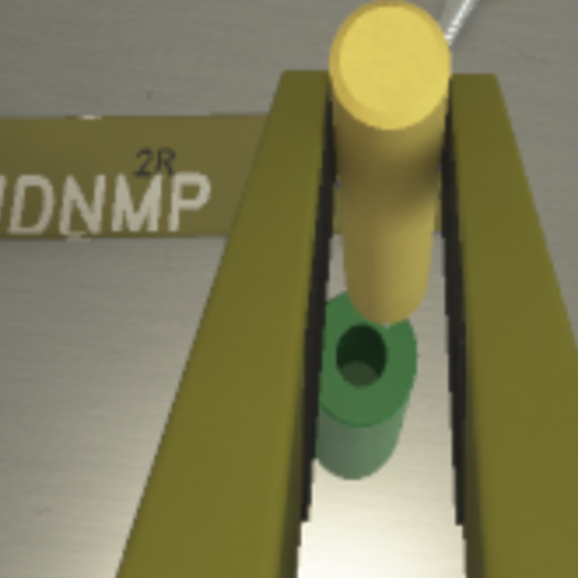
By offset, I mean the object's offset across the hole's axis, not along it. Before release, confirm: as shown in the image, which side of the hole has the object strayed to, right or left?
Right
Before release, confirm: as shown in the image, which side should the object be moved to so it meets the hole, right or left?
Left
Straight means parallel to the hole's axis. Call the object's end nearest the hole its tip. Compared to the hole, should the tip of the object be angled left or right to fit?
Left.
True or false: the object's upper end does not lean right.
true
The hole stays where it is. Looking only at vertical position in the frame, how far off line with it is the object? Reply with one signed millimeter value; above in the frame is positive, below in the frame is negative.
+1.7 mm
